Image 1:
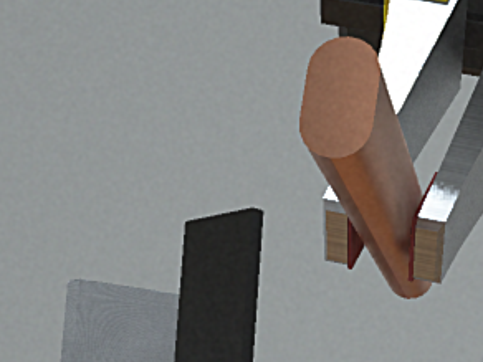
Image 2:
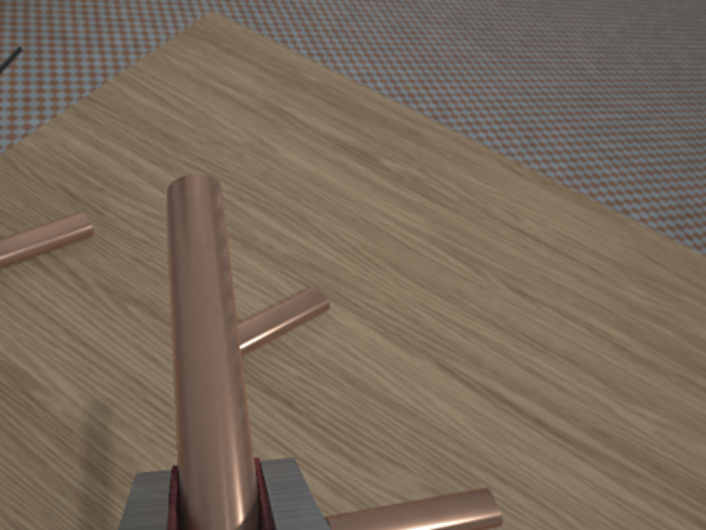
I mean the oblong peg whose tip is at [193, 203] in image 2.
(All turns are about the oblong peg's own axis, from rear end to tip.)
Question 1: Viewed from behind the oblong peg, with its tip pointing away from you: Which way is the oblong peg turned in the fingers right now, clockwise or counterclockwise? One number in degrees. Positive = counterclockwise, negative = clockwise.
-5.9
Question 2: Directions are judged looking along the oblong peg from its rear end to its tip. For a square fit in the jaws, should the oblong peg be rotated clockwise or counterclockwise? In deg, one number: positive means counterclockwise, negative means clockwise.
+5.9
